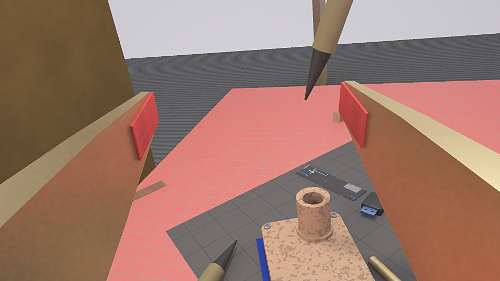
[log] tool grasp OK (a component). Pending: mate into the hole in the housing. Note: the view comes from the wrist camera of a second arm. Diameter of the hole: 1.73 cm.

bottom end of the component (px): (305, 99)
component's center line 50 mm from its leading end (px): (330, 29)
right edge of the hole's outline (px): (323, 196)
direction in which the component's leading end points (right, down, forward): [-0.24, 0.85, 0.46]
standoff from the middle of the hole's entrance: 85.2 mm
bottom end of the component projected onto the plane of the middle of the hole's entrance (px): (311, 197)
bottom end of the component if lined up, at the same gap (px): (307, 99)
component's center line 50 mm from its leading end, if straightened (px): (301, 26)
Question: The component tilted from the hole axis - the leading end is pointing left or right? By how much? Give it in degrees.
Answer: left, 21°
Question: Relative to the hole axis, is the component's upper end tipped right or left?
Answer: right
